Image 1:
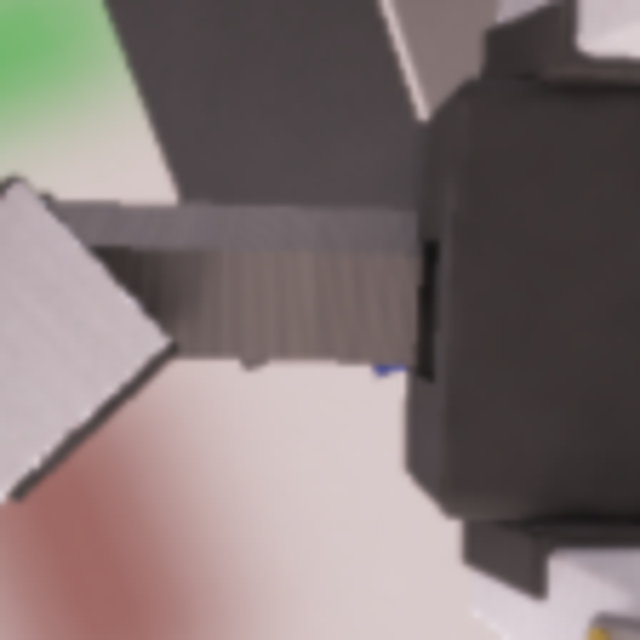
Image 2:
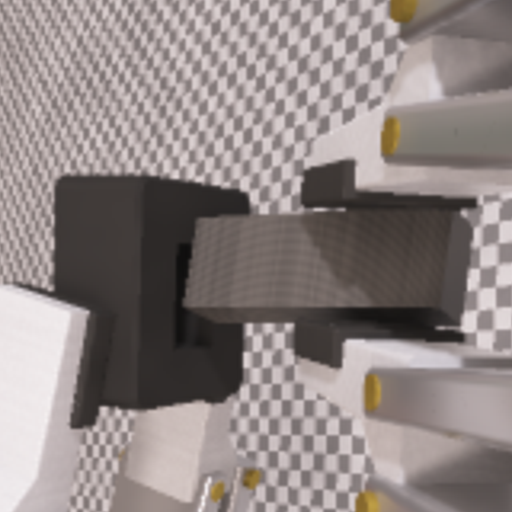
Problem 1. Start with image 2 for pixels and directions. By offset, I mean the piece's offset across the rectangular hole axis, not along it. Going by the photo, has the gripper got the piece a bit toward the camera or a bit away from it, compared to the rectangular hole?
A bit away from the camera, 2.0 mm.

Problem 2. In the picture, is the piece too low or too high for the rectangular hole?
It's too high in the picture.

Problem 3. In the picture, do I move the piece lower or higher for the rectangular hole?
Move it lower in the picture.

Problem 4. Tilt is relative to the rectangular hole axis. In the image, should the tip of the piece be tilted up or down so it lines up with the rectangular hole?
up

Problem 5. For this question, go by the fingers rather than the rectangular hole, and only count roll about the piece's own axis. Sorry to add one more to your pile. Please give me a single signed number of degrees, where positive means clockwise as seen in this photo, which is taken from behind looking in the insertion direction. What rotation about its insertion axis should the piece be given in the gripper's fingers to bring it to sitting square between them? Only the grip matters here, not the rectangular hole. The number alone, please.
-17

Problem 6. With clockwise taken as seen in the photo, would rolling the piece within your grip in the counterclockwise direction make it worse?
No

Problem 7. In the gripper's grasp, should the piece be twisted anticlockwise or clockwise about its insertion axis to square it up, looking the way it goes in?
Anticlockwise

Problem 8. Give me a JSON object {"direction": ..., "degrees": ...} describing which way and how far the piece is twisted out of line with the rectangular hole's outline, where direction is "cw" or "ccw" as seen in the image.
{"direction": "cw", "degrees": 17}

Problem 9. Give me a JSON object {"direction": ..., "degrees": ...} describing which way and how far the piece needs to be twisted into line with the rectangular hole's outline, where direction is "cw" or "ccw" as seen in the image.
{"direction": "ccw", "degrees": 17}

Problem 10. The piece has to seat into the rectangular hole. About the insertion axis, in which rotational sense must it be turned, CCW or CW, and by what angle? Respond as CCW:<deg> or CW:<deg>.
CCW:17
